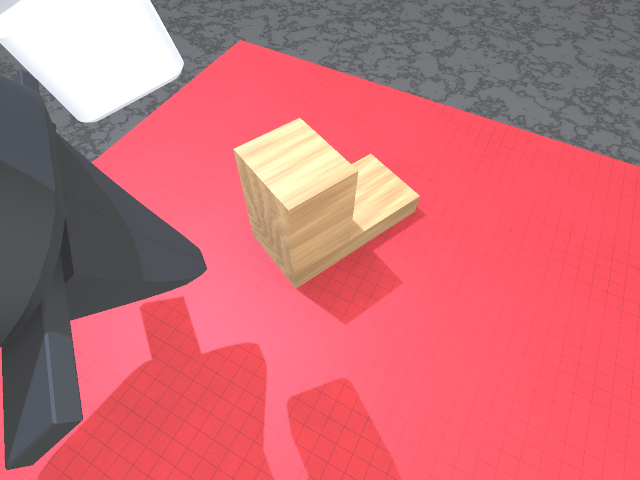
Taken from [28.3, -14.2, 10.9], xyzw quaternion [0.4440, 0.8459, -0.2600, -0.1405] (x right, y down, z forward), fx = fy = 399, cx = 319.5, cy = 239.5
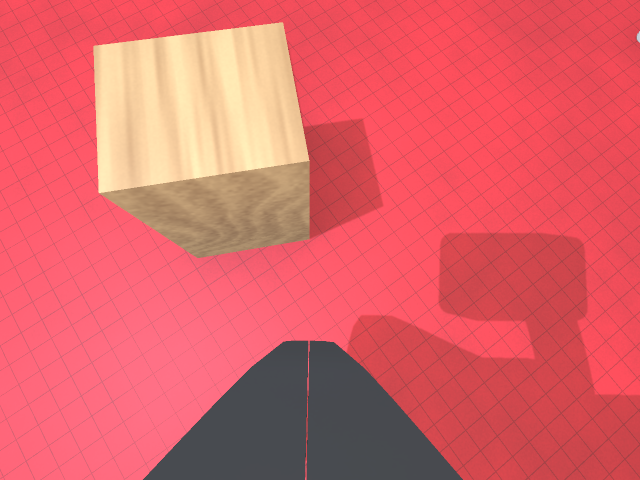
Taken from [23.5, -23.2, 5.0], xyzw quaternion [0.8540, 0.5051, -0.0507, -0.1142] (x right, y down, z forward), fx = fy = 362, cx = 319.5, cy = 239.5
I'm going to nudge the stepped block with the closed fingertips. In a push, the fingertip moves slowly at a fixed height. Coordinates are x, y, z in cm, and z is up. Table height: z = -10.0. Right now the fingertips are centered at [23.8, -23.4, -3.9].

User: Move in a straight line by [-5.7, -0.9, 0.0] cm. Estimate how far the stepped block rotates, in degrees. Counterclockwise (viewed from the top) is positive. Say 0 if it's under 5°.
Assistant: -12

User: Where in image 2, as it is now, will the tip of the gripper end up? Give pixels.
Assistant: [175, 166]

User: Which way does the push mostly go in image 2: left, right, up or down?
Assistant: up

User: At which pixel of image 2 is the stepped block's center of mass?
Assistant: [230, 147]
